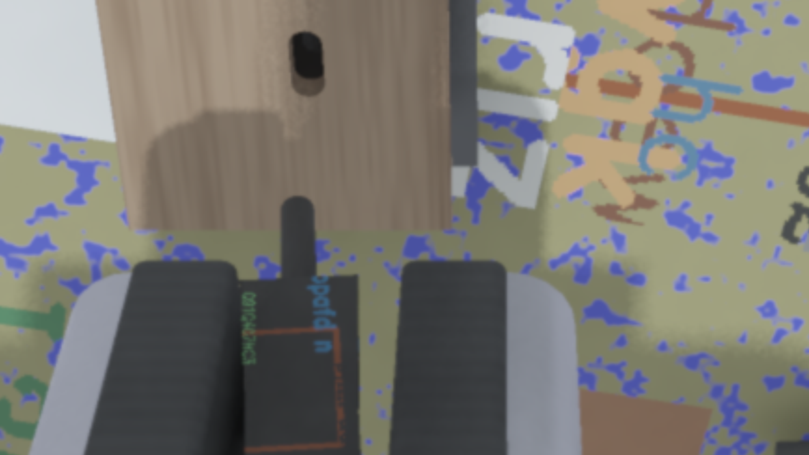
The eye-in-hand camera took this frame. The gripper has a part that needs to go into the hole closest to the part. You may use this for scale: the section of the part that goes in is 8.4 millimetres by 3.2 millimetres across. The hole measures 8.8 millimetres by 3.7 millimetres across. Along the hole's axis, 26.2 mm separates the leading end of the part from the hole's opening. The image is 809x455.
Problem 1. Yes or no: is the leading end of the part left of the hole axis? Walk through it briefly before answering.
Tip at (298,229), hole at (306,64)
Gap along the axis ≈ 26.2 mm
Pushed straight in, it lands at (320,64)
Its miss has a component of 13.7 px right
Scale that way ≈ 9.37 px/mm
Offset = 13.7 / 9.37 = 1.5 mm
=> no
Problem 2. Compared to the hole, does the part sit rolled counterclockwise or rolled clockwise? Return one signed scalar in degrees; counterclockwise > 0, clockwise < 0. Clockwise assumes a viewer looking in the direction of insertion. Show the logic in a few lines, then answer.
Across its tip, its midline runs from (281,230) to (314,229)
Matched to the hole, that would run from (281,230) to (314,228)
So it's rolled about 2° clockwise
=> -2
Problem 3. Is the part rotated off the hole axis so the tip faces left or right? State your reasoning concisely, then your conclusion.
Tip at (298,229)
20 mm back along its center line: (301,369)
If it were straight, that would be at (276,387)
The difference has a component of 22.2 px right
At about 11.68 px/mm, that's 22.2 / 11.68 = 1.9 mm
Its back end leans asin(1.9 / 20) = 5° that way, so its tip points left
=> left
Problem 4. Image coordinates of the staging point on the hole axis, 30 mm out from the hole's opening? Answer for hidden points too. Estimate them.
(278,257)
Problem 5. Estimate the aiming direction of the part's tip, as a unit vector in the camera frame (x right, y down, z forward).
[-0.11, -0.46, 0.88]
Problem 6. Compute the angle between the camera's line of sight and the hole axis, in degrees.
37
